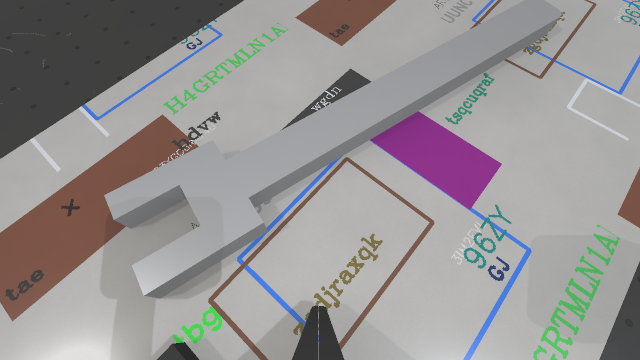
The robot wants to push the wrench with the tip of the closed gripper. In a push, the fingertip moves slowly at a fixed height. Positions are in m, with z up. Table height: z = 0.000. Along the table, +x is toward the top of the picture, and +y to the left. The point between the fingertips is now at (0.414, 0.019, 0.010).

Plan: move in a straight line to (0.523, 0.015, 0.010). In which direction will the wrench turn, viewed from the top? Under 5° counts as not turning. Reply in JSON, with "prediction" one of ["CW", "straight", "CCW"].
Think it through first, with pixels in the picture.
The push goes from (318, 309) to (325, 96).
In the picture, it goes mostly up.
The center of mass is at (360, 116).
The push's line passes left of the center of mass.
Pushing up, left of the center of mass, turns it clockwise.
Answer: {"prediction": "CW"}

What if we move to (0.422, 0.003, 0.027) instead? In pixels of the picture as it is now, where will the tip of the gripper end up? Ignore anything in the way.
(362, 282)

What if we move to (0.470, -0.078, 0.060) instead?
(611, 120)

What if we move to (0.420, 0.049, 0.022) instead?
(238, 290)
